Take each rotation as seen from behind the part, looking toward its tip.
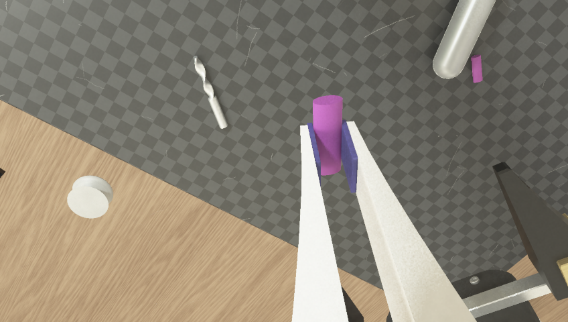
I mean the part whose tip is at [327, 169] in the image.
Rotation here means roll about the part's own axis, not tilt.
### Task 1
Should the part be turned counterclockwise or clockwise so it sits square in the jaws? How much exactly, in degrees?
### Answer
clockwise, 7°
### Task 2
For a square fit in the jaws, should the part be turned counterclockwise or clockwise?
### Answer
clockwise
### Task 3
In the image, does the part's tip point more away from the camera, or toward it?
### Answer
away
